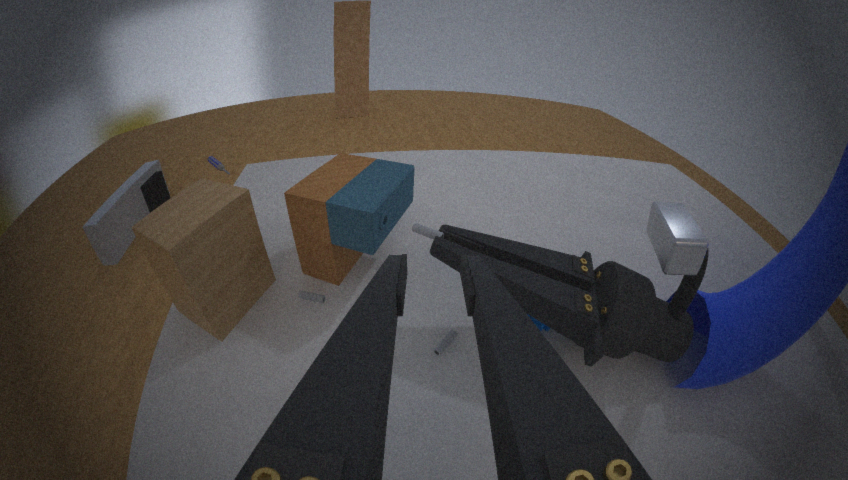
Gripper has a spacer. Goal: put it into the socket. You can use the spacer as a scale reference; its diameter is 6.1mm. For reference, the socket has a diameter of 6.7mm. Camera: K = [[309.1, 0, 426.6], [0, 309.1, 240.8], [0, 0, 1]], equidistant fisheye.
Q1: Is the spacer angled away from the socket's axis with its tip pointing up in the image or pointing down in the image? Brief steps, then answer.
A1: Tip at [414, 227]
20 mm back along its center line: [441, 237]
If it were straight, that would be at [443, 234]
The difference has a component of 3.7 px down in the image
At about 1.58 px/mm, that's 3.7 / 1.58 = 2.3 mm
Its back end leans asin(2.3 / 20) = 7° that way, so its tip points up in the image
Final answer: Up

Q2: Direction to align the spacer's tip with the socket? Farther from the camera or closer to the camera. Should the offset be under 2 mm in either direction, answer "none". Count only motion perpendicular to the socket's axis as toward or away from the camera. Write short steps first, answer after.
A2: Tip at [414, 227], socket at [385, 220]
Gap along the axis ≈ 19.3 mm
Pushed straight in, it lands at [387, 220]
Its miss has a component of 1.8 px farther from the camera
Scale that way ≈ 0.52 px/mm
Offset = 1.8 / 0.52 = 3.5 mm
Final answer: Closer

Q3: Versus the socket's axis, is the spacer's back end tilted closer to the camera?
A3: Yes

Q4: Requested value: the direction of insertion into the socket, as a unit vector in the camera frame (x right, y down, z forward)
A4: [-0.95, -0.24, 0.21]

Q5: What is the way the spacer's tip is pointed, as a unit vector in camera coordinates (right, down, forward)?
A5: [-0.87, -0.34, 0.36]

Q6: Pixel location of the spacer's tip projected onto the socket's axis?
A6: [413, 227]
